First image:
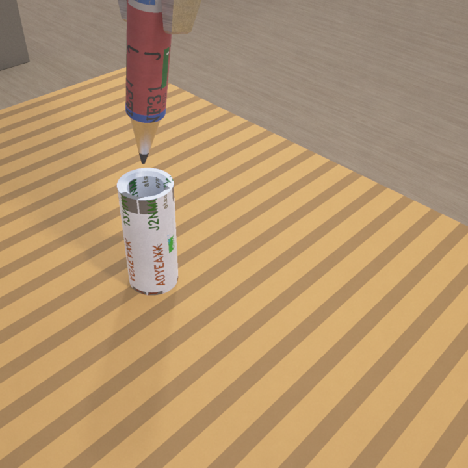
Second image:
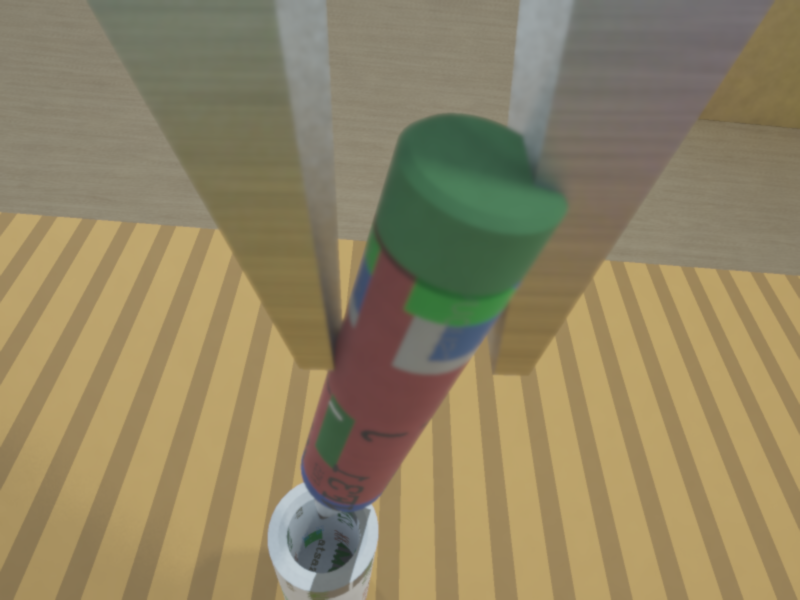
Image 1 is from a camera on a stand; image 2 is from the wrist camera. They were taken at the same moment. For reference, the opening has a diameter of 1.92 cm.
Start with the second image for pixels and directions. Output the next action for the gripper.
Tilt the grasped marker's back end 10° left, pivoting on its leading end. Then slide it straight in.
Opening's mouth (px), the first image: [145, 183]
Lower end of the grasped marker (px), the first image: [143, 163]
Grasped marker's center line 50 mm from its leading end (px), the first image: [147, 72]
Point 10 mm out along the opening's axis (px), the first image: [144, 166]
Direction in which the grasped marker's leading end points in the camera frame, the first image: [-0.15, 0.68, 0.72]
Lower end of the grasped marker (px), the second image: [322, 515]
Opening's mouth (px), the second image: [323, 531]
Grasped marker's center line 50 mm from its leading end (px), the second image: [366, 421]
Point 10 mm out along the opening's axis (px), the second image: [323, 518]
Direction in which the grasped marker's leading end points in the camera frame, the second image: [-0.26, 0.62, 0.74]
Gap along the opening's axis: 12.2 mm
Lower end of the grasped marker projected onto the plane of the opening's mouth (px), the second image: [323, 531]
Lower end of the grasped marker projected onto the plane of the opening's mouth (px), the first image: [145, 183]
